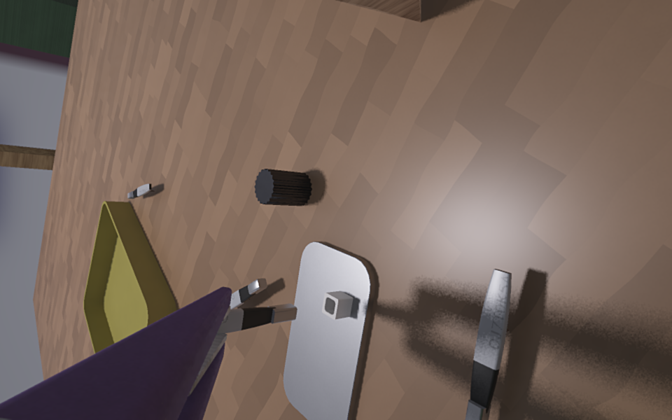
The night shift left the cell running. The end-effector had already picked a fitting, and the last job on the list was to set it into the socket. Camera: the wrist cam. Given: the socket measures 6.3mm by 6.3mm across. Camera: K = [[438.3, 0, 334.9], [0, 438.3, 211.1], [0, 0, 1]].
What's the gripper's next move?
It's lined up and straight, so slide it straight in.

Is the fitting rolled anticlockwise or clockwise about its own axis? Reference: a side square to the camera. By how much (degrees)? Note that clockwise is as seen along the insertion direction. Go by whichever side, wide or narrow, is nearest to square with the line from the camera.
Unclear from this view: somewhere between 34.0° clockwise and 6.0° clockwise. I'd look again from closer, or from another side.

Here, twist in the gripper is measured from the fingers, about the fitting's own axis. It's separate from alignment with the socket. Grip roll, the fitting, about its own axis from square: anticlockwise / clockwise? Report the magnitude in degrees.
Hard to tell from this view: probably between 8.0° clockwise and 21.0° anticlockwise. A closer look or another angle would help.
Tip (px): [292, 311]
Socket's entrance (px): [329, 306]
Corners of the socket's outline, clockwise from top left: [326, 296], [335, 301], [333, 315], [324, 310]
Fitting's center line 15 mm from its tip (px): [260, 316]
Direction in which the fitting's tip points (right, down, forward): [0.75, 0.03, 0.66]
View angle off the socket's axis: 50.1°
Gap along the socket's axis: 19.3 mm
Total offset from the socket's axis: 0.0 mm
